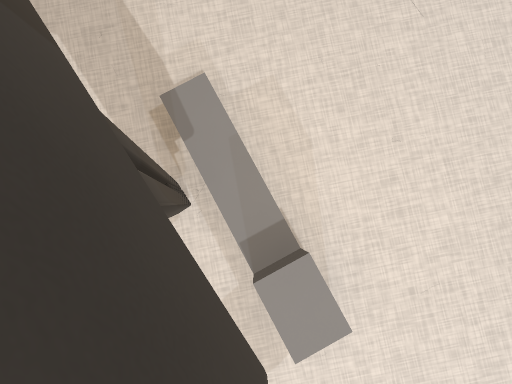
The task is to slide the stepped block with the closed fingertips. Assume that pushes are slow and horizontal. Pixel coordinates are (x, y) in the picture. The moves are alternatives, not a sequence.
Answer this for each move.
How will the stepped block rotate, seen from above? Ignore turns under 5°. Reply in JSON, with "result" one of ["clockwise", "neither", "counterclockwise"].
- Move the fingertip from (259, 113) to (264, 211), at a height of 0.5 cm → {"result": "counterclockwise"}
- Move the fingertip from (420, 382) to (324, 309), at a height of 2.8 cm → {"result": "neither"}
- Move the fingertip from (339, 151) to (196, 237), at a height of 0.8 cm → {"result": "counterclockwise"}
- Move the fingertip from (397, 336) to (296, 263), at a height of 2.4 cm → {"result": "clockwise"}
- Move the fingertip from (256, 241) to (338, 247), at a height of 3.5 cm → {"result": "neither"}
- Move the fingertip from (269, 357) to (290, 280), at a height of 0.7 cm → {"result": "counterclockwise"}
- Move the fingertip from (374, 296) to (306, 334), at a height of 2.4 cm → {"result": "clockwise"}
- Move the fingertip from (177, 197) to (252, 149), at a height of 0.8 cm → {"result": "clockwise"}
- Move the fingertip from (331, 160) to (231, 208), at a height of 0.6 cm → {"result": "counterclockwise"}
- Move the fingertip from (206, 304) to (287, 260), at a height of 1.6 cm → {"result": "counterclockwise"}
